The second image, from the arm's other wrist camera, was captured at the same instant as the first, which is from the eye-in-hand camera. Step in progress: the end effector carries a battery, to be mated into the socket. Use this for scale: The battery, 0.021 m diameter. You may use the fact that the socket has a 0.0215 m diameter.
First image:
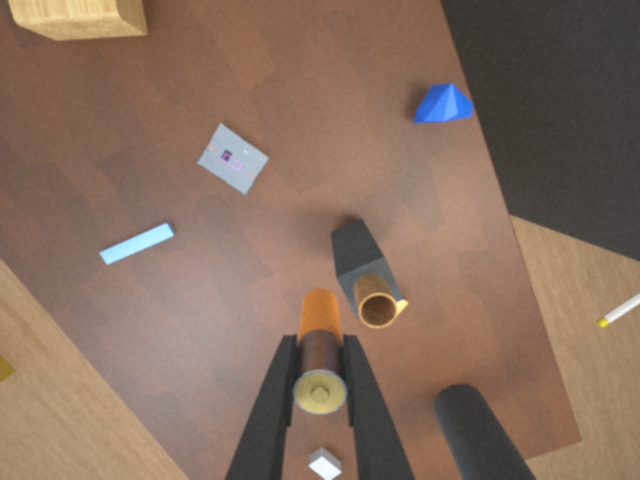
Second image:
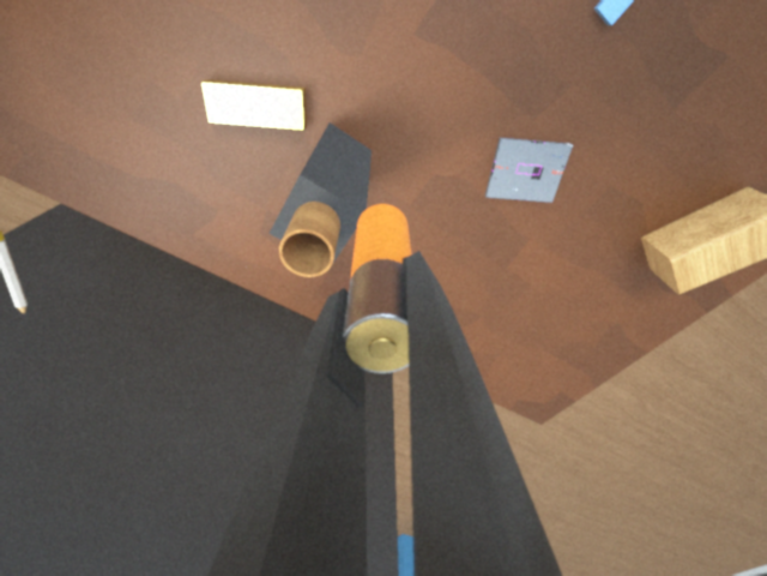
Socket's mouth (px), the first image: (378, 310)
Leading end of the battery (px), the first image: (320, 303)
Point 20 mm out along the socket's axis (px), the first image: (384, 329)
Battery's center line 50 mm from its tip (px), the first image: (320, 358)
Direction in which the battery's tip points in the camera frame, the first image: [0.00, -0.29, 0.96]
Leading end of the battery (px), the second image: (382, 227)
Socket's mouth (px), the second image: (306, 254)
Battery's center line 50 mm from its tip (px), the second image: (382, 300)
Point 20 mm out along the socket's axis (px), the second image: (298, 279)
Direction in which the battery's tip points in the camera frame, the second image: [0.00, -0.58, 0.82]
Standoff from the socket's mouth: 1.2 mm
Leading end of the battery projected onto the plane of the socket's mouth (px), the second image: (382, 226)
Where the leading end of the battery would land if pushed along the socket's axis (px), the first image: (320, 302)
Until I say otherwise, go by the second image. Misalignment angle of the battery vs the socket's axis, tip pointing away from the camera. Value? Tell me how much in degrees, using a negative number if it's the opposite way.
0
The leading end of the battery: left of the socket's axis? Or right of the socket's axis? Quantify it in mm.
Right, 29.7 mm
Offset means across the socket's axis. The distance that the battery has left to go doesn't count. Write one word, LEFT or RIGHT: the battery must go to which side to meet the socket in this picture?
LEFT
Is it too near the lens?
Yes
